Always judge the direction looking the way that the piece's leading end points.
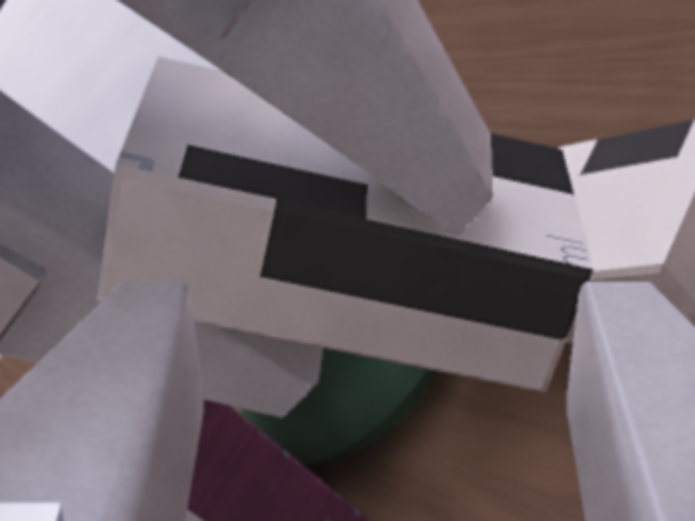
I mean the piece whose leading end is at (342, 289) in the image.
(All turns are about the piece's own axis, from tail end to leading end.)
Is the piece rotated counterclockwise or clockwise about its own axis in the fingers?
clockwise
